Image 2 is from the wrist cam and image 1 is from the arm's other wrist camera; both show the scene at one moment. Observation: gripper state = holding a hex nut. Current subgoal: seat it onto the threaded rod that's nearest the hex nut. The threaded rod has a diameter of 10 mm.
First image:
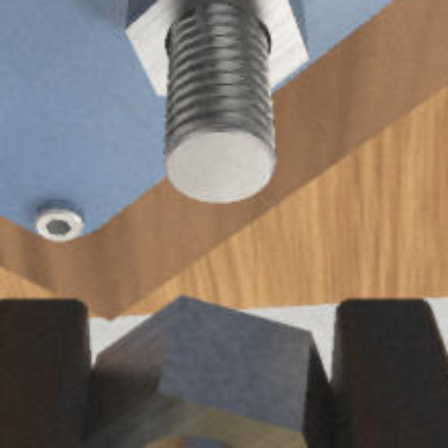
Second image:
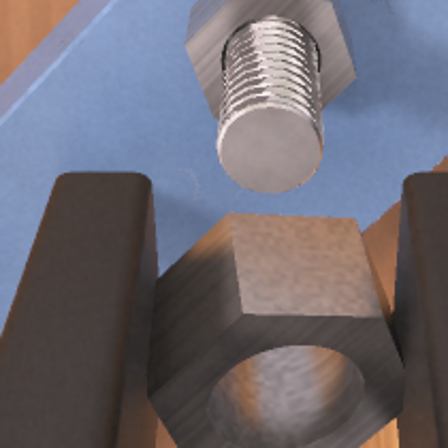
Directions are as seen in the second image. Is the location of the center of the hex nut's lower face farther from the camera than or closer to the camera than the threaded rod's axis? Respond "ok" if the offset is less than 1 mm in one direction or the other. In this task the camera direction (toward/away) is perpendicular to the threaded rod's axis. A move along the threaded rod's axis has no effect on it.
Closer

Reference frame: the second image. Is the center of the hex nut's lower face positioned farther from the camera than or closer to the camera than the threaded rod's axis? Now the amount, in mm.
Closer, 1.2 mm

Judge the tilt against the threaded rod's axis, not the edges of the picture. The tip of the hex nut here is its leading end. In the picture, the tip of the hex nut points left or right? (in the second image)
left

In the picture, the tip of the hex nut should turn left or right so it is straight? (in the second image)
right

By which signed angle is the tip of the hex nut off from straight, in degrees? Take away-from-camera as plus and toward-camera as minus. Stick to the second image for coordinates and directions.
-9°

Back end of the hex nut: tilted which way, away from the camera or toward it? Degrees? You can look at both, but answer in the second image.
Away from the camera, 9°
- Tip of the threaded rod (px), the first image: (219, 168)
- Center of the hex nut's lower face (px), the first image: (221, 385)
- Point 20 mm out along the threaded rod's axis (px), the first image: (220, 382)
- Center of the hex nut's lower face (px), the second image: (268, 292)
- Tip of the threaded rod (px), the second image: (270, 150)
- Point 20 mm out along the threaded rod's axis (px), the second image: (268, 311)
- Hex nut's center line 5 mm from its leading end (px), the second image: (278, 352)
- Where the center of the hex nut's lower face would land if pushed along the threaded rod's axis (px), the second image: (269, 138)
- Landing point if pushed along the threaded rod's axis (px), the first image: (219, 178)
